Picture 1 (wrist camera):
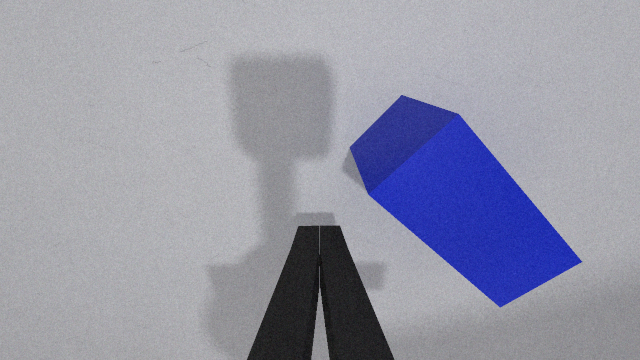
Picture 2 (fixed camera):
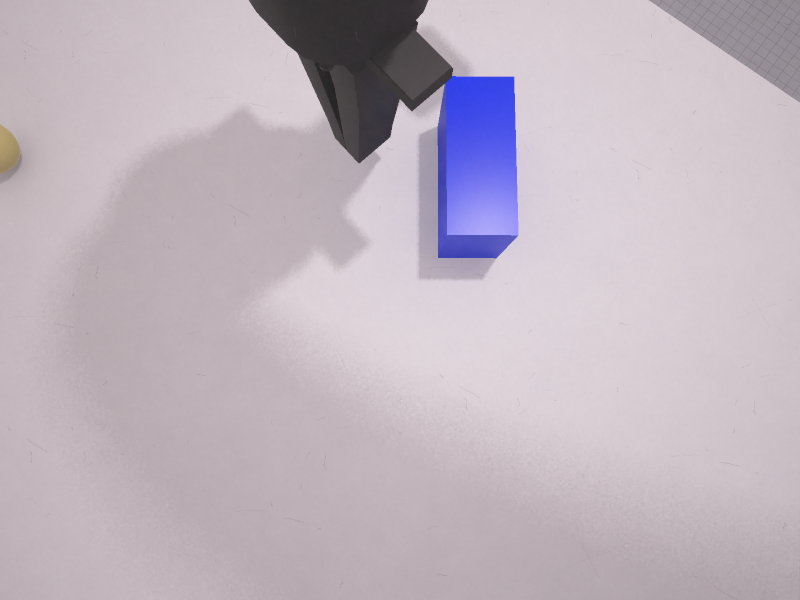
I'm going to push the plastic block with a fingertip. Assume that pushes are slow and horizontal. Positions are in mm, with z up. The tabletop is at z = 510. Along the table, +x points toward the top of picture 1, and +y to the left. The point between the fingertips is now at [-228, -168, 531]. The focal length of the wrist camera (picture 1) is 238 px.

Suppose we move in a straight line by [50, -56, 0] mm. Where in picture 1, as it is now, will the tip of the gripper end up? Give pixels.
[455, 148]

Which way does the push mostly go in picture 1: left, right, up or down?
right

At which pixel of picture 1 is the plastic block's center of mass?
[448, 196]

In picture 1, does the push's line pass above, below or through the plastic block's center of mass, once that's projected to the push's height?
Above it

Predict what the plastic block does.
It slides, and turns clockwise by about 55° (seen from above).
